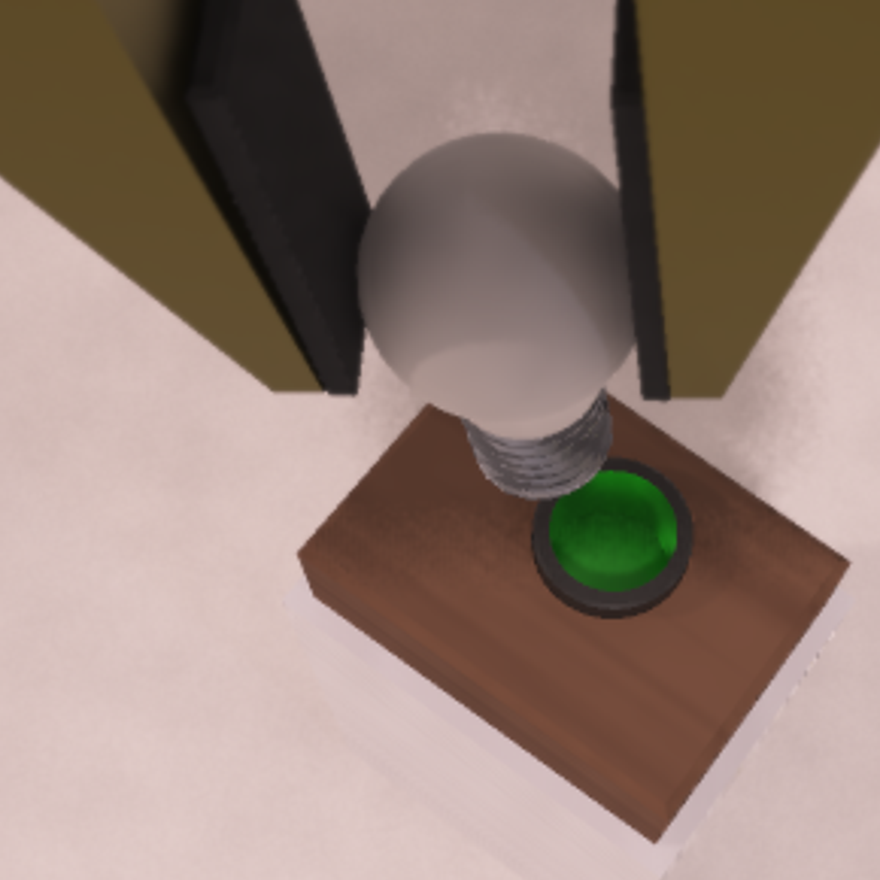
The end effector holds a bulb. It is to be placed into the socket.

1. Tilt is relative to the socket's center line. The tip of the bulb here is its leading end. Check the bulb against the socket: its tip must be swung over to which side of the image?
Left
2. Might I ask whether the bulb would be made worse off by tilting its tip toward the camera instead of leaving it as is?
Yes
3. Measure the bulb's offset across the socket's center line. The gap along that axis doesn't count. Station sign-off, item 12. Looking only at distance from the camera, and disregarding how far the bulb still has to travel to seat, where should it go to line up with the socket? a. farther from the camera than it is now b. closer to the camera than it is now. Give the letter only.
a
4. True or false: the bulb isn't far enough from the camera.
True
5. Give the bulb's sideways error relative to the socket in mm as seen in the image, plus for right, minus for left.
-7.3 mm
